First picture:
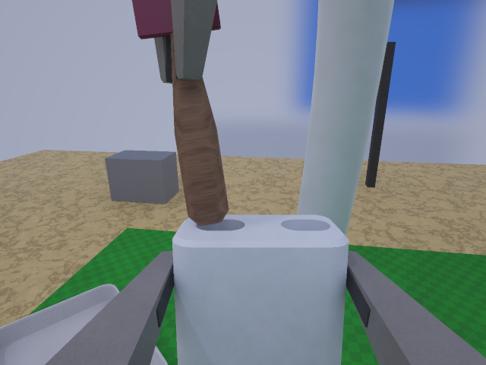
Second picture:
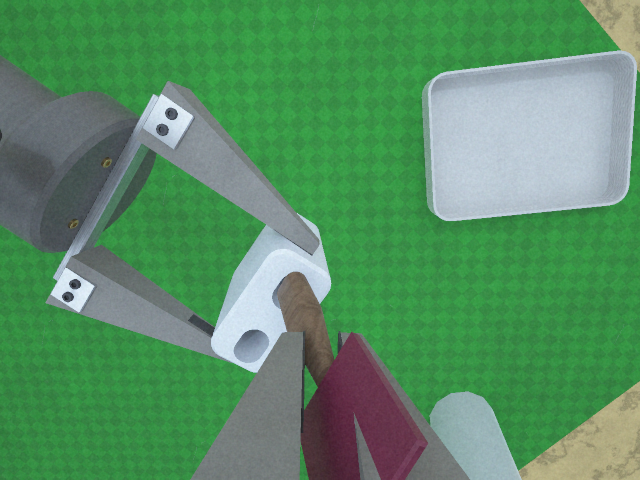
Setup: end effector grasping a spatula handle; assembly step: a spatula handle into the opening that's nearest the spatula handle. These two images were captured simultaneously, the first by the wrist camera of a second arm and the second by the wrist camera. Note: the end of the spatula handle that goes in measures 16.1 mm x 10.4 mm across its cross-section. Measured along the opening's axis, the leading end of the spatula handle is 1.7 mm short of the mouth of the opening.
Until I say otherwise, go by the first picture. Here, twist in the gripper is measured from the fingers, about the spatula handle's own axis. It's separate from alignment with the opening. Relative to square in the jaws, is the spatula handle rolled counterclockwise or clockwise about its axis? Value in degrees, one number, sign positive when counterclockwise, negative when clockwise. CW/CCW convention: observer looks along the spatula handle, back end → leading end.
-29

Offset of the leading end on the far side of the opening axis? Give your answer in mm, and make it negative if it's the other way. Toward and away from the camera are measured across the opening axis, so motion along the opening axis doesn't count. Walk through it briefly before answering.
The first picture: leading end at (210, 222), opening at (220, 224)
The second picture: leading end at (290, 284), opening at (290, 292)
Let g be the gap along the axis, d the offset away from the first picture's camera, and s the offset to the right in the first picture
s ≈ -4.2 mm
In the first picture it looks 0.9 mm out along the axis: 0.95 g + 0.33 d + 0.01 s = 0.9
In the second picture it looks 0.1 mm across the axis (right is positive): 0.89 d - 0.47 s = 0.1
Solving: g = 1.7 mm, d = -2.1 mm
=> -2.1

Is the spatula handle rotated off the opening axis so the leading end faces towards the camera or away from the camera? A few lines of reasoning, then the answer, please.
If it were straight, the spatula handle would be seen about 71° from end-on
It's seen about 77° from end-on
Its back end leans 77 - 71 = 6° away from the camera, so its leading end points towards the camera
=> towards

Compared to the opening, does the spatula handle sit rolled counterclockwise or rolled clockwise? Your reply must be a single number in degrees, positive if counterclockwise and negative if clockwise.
+4

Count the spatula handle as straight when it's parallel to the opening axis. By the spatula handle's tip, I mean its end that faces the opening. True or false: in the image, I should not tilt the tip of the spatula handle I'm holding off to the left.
False

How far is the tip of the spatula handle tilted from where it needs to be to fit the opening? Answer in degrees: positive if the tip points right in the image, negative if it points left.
+8°

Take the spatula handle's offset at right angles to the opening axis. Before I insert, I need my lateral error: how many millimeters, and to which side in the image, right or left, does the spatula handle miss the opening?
4.2 mm, left

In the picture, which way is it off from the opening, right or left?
left
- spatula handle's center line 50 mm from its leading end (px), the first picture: (189, 92)
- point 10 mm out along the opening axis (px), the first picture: (220, 200)
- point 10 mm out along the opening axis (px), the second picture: (290, 302)
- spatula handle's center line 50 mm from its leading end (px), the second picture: (312, 339)
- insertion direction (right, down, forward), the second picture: [-0.08, -0.31, 0.95]
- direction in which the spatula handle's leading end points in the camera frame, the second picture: [-0.22, -0.23, 0.95]
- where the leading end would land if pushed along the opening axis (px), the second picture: (290, 283)
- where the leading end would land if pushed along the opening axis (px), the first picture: (210, 226)
